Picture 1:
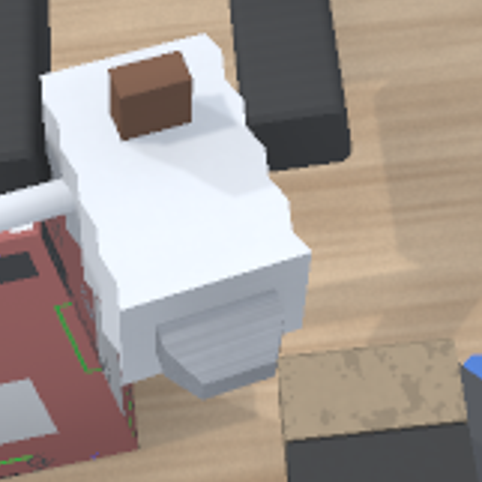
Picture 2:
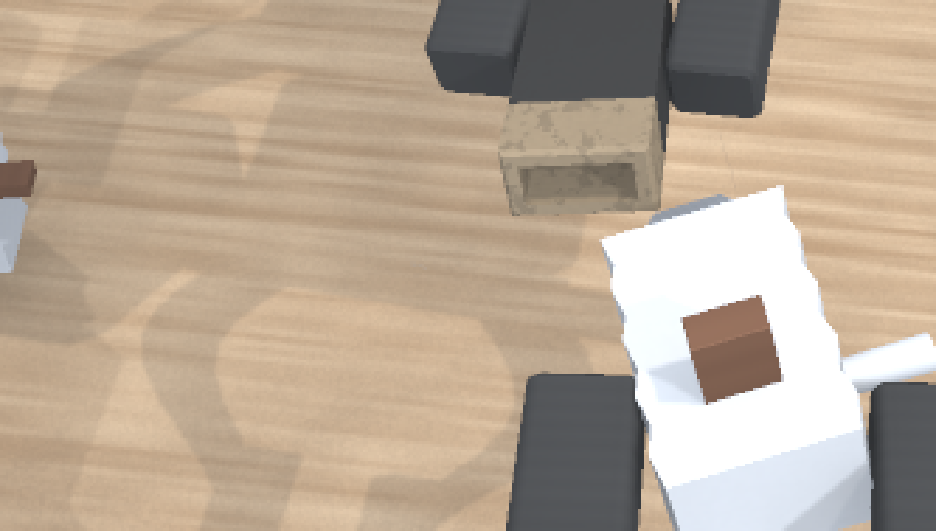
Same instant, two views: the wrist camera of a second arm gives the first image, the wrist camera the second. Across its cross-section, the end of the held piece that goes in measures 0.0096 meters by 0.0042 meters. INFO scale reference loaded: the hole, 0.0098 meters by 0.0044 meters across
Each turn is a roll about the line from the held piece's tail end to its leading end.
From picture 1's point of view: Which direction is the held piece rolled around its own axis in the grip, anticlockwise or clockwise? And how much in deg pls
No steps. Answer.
10 degrees clockwise

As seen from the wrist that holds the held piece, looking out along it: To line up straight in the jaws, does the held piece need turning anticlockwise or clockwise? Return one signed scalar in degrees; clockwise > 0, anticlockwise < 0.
10

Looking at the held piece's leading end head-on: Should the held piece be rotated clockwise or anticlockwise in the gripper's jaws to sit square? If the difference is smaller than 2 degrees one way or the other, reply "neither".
anticlockwise
